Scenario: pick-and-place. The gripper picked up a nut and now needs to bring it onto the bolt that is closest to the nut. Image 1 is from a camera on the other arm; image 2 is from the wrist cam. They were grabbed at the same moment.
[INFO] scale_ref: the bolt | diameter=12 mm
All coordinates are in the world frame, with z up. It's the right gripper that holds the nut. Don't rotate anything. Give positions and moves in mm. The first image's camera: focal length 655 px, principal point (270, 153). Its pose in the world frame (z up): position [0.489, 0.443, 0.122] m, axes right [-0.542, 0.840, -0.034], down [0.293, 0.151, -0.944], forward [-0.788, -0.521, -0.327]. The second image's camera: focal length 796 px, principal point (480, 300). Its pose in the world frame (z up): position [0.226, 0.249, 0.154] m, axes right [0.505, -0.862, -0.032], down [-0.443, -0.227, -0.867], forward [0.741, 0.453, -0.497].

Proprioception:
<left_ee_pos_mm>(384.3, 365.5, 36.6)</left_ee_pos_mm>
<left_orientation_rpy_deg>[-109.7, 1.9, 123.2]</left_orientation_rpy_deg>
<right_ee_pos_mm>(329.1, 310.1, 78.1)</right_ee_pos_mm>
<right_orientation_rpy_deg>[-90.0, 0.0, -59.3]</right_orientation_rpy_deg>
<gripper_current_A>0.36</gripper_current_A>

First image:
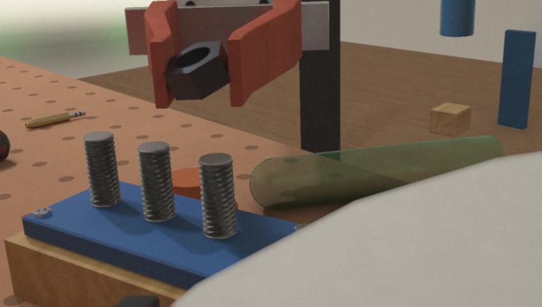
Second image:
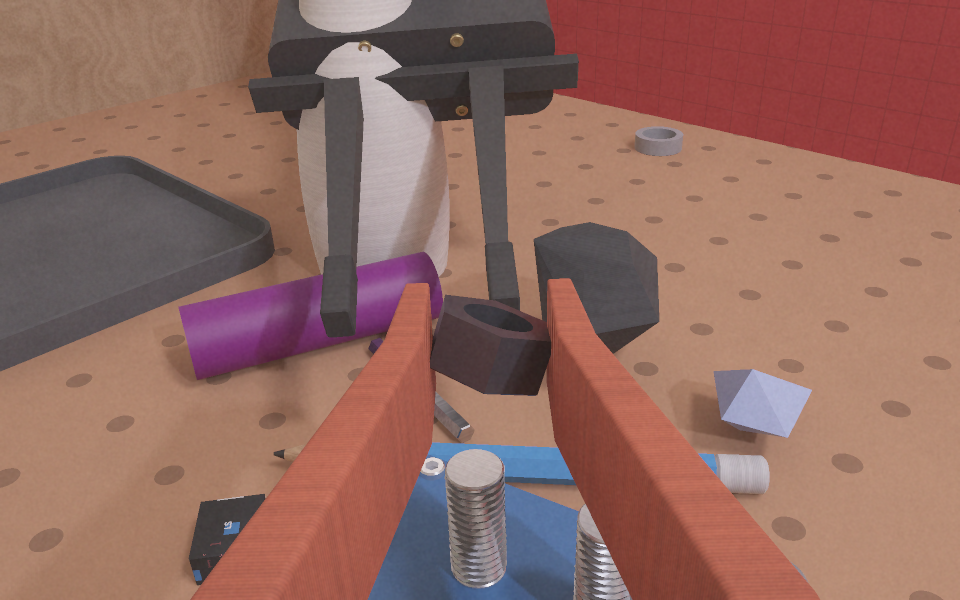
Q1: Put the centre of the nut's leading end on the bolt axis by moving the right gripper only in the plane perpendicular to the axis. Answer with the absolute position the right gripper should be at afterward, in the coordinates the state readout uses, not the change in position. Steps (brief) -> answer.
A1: Now at (329.1, 310.1, 78.1)
Move by (1.5, 3.5, 0.0)
x: 329.1 + 1.5 = 330.6
y: 310.1 + 3.5 = 313.6
z: 78.1 + 0.0 = 78.1
Answer: (330.6, 313.6, 78.1)
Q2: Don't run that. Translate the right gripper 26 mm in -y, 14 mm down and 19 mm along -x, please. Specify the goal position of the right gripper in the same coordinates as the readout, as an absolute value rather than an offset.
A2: (310.1, 284.1, 64.1)
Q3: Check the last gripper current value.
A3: 0.36 A
